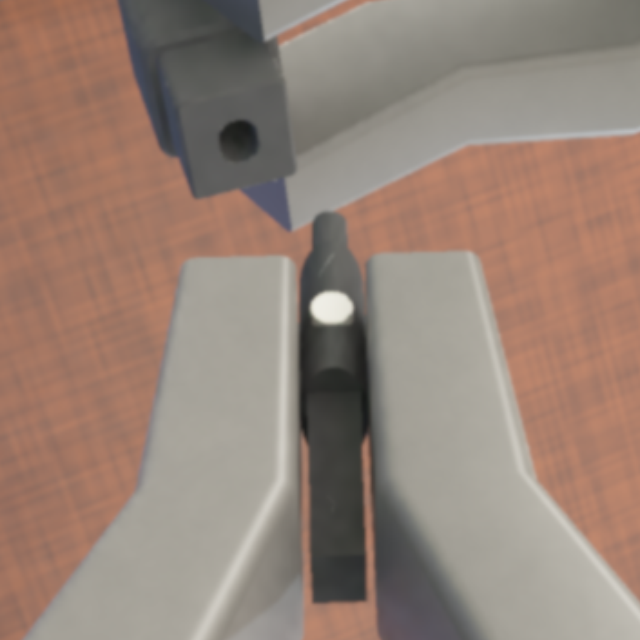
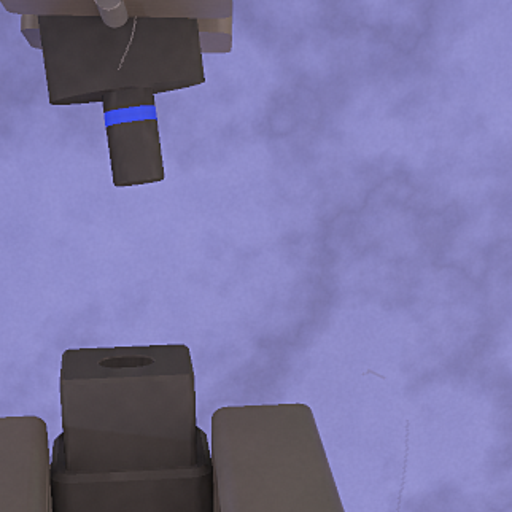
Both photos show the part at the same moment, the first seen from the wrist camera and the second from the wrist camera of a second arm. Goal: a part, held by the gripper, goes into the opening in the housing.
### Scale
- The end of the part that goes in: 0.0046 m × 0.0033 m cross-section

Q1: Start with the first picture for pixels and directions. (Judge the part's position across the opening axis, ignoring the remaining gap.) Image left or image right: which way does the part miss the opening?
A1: Image right
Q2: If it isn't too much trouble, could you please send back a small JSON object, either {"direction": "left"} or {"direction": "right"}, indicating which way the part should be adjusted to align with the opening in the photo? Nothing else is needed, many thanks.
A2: {"direction": "left"}
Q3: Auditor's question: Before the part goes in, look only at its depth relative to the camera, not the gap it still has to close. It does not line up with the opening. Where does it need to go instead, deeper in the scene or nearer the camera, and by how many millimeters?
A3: Deeper in the scene, 1.0 mm
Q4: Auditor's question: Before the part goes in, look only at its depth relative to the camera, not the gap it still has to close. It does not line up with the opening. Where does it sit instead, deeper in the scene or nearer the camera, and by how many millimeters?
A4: Nearer the camera, 1.0 mm
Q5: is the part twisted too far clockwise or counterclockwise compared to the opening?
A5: clockwise
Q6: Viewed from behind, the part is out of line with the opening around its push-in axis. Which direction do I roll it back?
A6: Counterclockwise
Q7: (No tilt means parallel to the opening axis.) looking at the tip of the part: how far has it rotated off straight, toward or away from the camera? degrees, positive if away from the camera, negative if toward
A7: -2°
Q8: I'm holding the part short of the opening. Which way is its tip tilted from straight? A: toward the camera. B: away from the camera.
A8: A
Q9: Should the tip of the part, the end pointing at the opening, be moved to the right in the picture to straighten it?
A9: No
